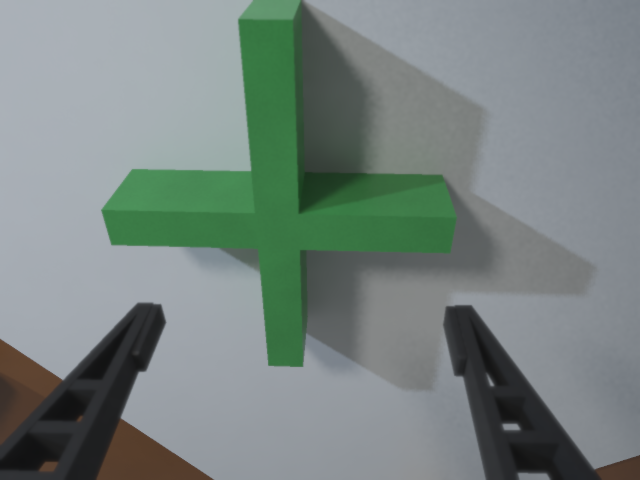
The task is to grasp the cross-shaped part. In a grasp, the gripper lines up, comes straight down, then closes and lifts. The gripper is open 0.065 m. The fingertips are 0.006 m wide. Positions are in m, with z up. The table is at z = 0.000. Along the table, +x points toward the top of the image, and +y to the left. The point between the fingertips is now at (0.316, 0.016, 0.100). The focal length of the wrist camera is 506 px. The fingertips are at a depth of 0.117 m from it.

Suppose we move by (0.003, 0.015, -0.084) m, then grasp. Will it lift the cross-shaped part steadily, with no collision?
Yes

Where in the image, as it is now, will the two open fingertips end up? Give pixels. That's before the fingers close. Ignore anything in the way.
(189, 148) and (366, 147)

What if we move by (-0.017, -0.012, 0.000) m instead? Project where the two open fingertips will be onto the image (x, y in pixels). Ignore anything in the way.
(221, 363) and (482, 366)

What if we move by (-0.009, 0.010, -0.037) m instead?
(172, 250) and (385, 250)

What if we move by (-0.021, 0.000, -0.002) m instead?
(181, 365) and (431, 368)

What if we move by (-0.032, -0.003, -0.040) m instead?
(224, 301) and (419, 303)

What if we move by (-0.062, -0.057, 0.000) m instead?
(388, 470) and (610, 475)

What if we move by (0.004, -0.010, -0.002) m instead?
(204, 295) and (489, 297)

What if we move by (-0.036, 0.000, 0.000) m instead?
(187, 408) and (425, 412)
